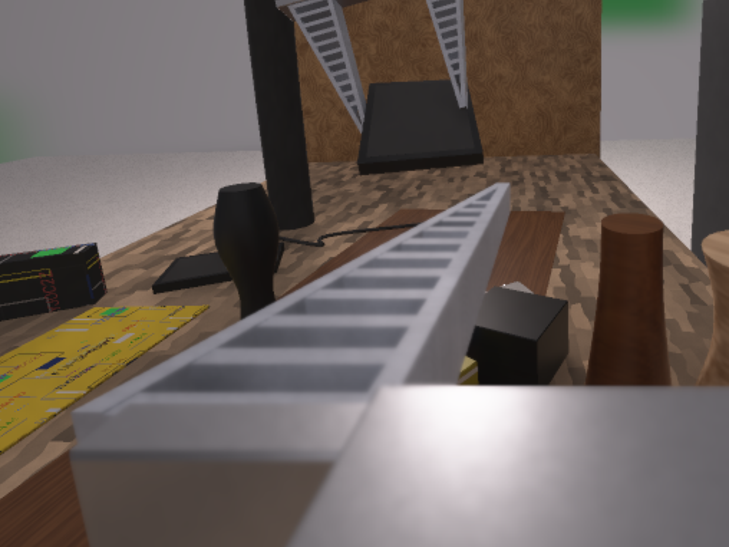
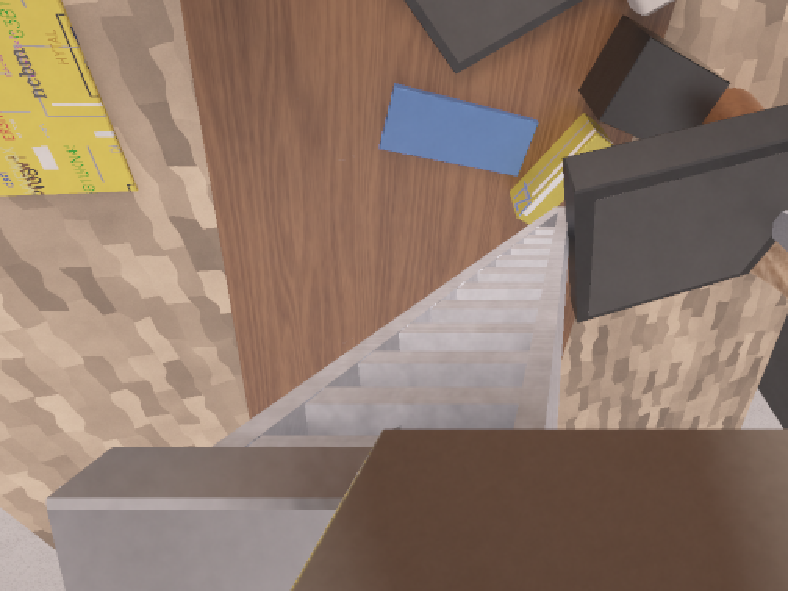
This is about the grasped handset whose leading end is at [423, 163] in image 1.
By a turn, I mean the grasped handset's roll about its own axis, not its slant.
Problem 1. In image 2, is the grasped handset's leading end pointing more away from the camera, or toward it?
away
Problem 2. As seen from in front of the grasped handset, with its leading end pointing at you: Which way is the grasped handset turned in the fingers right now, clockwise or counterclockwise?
clockwise
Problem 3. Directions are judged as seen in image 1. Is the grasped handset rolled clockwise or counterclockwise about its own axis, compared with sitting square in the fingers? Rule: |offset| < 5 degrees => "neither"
clockwise
